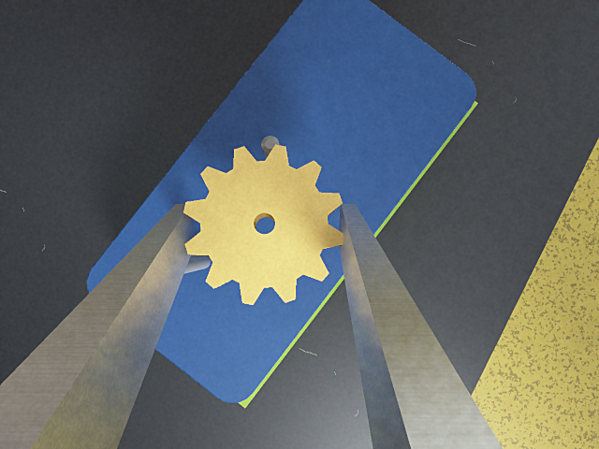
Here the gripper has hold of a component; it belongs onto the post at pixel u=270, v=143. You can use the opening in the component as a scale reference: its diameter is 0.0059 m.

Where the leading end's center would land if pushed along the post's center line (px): (266, 227)
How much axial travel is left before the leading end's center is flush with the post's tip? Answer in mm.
Hard to tell from nearly end-on: about 0 to 12 mm. A look from the side would settle it.
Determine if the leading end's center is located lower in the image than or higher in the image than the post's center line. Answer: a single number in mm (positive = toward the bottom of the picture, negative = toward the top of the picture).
25.8
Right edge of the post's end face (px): (275, 143)
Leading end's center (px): (265, 226)
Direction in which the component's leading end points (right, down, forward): [-0.03, 0.08, 1.00]
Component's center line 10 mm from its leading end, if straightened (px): (263, 225)
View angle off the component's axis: 5°
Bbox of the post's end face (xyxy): [265, 138, 275, 148]
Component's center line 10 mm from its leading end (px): (264, 223)
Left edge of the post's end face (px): (265, 143)
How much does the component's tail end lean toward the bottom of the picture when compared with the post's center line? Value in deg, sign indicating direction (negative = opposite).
-2
